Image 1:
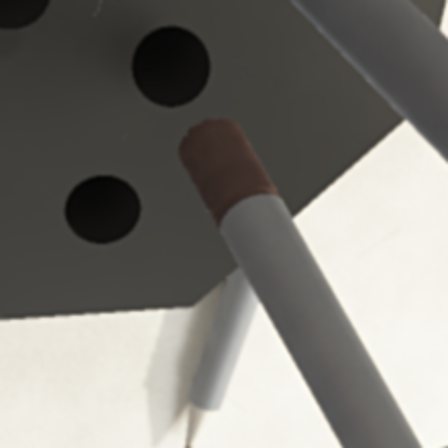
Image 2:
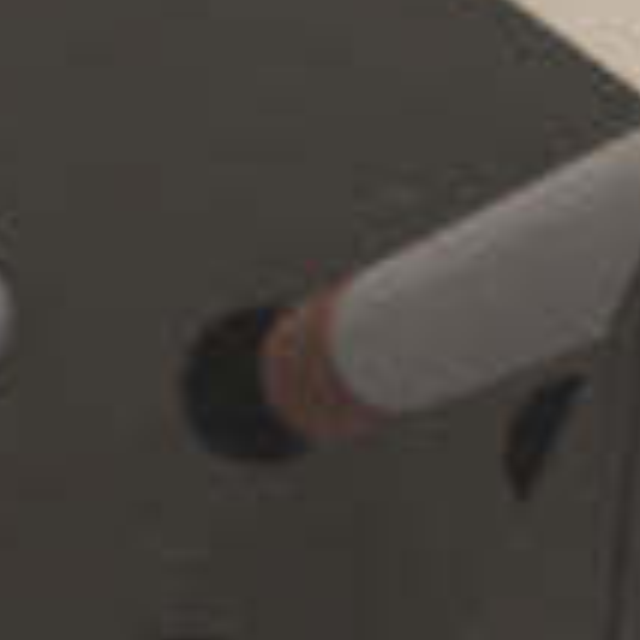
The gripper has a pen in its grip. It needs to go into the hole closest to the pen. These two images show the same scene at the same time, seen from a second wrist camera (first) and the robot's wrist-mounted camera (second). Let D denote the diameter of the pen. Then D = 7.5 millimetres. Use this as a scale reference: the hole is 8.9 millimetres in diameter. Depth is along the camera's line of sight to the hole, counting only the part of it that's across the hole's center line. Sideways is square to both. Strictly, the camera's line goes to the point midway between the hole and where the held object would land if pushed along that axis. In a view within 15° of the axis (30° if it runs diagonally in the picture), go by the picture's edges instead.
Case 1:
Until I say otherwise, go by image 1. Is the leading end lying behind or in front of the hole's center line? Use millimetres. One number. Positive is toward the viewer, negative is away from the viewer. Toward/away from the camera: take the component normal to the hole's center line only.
-2.2
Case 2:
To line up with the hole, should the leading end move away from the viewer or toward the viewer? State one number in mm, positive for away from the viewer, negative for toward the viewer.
-2.2
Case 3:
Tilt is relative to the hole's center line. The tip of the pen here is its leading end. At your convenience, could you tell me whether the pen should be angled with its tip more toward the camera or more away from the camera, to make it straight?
Away
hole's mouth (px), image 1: [171, 67]
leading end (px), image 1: [206, 137]
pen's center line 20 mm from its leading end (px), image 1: [292, 288]
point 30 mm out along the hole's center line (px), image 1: [289, 214]
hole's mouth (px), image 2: [262, 385]
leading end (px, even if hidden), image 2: [321, 374]
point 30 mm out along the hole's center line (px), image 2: [286, 395]
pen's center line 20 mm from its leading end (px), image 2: [472, 304]
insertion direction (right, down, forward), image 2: [-0.21, 0.12, 0.97]
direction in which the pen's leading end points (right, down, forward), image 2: [-0.50, 0.28, 0.82]
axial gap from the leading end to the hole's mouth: 9.8 mm
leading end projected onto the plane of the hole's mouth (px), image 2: [311, 372]
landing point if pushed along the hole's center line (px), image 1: [172, 93]
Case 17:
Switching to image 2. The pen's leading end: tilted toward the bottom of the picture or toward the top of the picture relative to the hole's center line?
down
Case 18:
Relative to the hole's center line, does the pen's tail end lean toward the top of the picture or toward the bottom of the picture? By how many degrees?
10° up
